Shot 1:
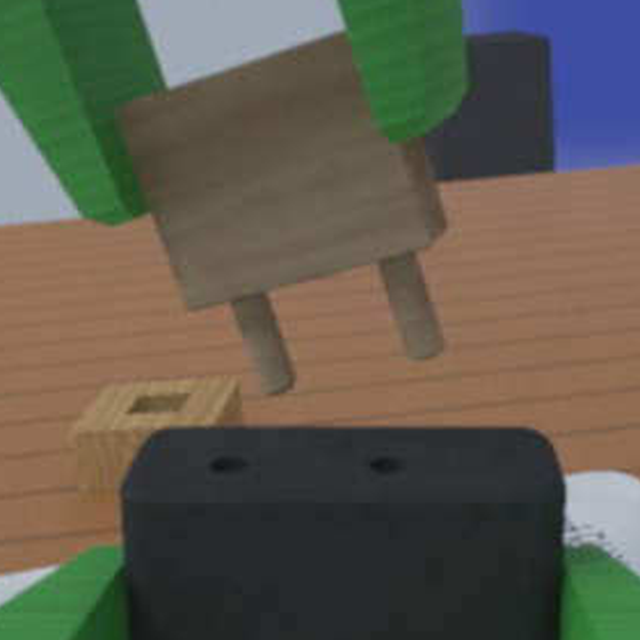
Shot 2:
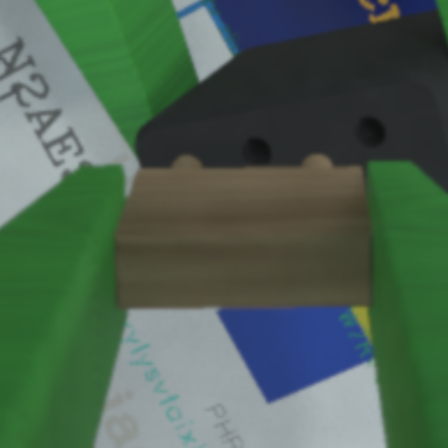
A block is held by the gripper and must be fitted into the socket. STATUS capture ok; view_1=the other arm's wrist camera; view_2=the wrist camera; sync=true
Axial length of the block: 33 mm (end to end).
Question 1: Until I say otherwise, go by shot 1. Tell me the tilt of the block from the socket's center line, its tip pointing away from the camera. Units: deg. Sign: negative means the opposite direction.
-4
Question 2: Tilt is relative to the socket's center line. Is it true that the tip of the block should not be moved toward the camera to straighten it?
Yes
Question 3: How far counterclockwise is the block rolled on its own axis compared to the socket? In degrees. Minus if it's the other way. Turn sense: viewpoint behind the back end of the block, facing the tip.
-15
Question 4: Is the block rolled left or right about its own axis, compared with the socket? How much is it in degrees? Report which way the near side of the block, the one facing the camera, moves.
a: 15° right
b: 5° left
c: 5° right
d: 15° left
d
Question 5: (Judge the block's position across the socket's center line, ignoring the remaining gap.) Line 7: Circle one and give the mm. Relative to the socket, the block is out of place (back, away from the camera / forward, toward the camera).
Forward, toward the camera, 1.1 mm
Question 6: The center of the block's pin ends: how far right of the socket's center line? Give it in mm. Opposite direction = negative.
4.8
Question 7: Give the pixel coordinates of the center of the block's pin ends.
[353, 373]
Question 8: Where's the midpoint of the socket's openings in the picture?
[308, 464]
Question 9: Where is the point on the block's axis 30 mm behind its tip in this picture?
[257, 92]
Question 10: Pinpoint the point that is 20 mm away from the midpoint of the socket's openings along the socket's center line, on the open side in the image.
[304, 282]
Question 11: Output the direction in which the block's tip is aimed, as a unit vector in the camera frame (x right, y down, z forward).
[0.31, 0.93, 0.22]
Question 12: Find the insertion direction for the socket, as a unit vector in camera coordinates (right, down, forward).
[0.00, 0.96, 0.28]
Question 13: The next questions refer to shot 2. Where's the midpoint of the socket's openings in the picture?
[312, 142]
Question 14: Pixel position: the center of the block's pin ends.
[252, 168]
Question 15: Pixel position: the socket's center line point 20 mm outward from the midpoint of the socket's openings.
[264, 195]
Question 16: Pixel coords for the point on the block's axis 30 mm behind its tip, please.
[245, 261]
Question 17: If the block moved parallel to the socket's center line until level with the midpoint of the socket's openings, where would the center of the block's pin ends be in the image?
[277, 142]
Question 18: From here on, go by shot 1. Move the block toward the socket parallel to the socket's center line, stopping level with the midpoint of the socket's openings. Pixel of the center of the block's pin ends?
[353, 468]
